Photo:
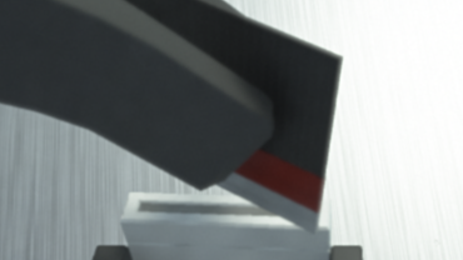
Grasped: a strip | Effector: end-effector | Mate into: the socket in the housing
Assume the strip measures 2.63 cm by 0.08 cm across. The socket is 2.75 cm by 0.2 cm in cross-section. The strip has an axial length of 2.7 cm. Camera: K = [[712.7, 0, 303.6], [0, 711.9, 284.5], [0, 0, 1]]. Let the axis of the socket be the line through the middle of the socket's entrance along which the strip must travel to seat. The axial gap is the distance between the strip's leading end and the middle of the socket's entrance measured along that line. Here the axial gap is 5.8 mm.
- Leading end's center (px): (238, 194)
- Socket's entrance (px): (226, 208)
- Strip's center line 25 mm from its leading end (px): (243, 35)
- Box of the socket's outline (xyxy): [136, 201, 316, 216]
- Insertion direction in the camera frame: [0.03, 0.61, 0.79]
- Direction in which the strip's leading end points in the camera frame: [-0.09, 0.65, 0.75]
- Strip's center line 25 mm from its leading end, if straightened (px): (217, 40)
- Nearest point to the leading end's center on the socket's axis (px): (221, 181)
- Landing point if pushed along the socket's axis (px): (242, 221)
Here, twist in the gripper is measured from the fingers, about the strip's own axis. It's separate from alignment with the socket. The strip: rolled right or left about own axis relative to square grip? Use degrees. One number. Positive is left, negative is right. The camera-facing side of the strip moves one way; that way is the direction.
32
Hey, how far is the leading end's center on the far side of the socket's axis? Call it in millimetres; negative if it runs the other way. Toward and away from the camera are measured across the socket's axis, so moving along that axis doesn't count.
-3
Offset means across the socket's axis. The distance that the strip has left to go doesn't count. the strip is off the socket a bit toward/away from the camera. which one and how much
toward, 3 mm
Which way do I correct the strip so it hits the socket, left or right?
left
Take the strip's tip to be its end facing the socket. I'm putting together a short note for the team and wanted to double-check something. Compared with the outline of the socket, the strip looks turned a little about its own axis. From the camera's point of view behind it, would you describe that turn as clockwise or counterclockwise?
Clockwise
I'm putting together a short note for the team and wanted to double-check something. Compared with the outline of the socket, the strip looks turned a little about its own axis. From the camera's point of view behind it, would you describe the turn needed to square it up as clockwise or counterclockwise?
Counterclockwise
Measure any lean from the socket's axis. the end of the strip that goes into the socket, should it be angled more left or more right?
right
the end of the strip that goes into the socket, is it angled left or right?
left
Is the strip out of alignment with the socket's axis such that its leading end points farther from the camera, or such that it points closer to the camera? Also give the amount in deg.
Closer, 2°
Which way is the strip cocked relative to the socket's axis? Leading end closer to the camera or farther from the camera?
Closer
